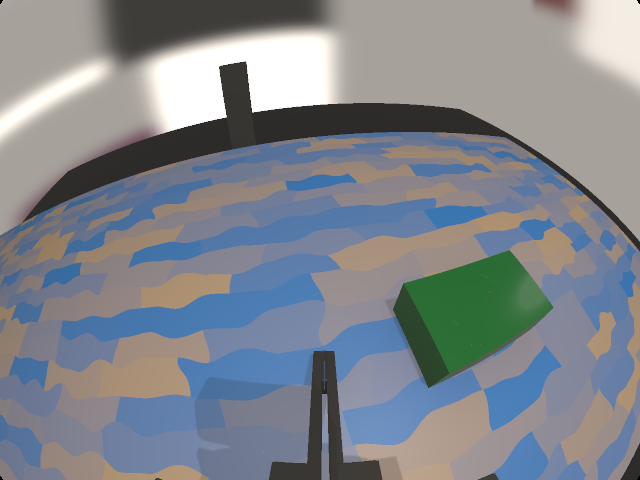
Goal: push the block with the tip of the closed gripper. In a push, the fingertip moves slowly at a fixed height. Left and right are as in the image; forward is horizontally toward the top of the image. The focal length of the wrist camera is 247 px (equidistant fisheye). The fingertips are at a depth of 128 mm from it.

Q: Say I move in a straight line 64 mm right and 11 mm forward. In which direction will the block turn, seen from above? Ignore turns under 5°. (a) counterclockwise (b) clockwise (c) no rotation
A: c

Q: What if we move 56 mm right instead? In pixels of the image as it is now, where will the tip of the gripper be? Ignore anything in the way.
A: (419, 350)

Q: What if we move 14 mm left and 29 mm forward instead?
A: (301, 313)

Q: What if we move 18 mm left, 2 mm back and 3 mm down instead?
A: (293, 361)

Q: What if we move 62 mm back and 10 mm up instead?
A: (324, 467)

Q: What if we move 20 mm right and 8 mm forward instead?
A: (359, 343)
